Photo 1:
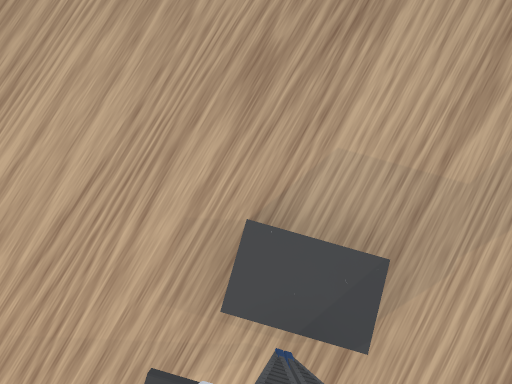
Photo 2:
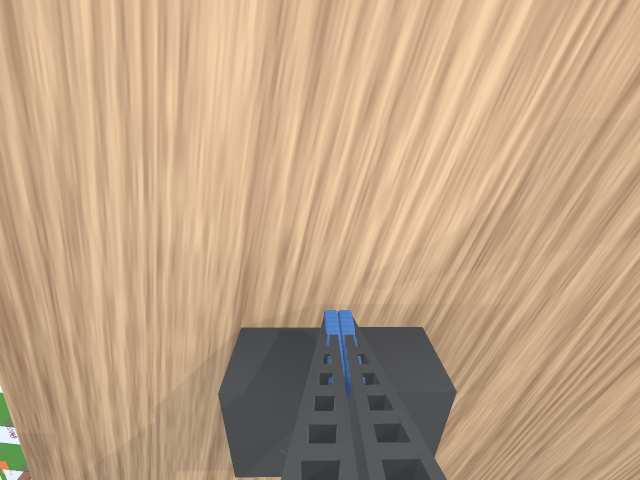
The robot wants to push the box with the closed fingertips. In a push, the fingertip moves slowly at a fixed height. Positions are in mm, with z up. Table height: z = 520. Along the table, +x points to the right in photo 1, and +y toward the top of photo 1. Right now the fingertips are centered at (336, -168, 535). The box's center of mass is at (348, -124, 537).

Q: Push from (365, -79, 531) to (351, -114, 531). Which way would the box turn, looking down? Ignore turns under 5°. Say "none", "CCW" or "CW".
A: none
